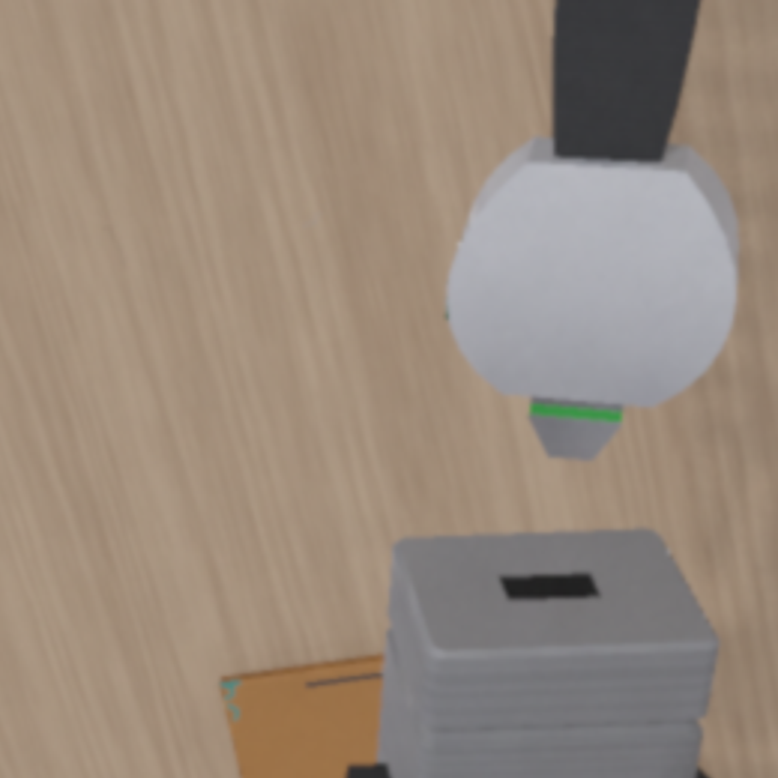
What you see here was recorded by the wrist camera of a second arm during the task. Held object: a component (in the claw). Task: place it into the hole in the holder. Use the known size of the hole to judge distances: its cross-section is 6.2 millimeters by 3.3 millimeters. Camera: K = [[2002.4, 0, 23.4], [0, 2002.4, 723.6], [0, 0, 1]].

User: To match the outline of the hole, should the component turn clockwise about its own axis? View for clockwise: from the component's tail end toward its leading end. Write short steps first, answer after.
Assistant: Across its leading end, its midline runs from (548, 452) to (593, 456)
Matched to the hole, that would run from (549, 455) to (592, 453)
So it's rolled about 18° clockwise
Answer: no

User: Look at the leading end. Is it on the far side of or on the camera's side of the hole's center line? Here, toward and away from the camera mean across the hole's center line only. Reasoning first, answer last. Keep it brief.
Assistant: Leading end at (570, 454), hole at (549, 586)
Gap along the axis ≈ 10.5 mm
Pushed straight in, it lands at (553, 596)
Its miss has a component of 9.7 px towards the camera
Scale that way ≈ 7.39 px/mm
Offset = 9.7 / 7.39 = 1.3 mm
Answer: camera's side
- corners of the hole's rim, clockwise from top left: (498, 576), (590, 573), (601, 597), (508, 600)
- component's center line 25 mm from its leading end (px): (620, 59)
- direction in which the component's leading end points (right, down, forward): [0.04, 0.83, 0.56]
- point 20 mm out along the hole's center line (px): (584, 307)
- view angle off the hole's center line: 60 deg
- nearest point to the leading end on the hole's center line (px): (567, 445)
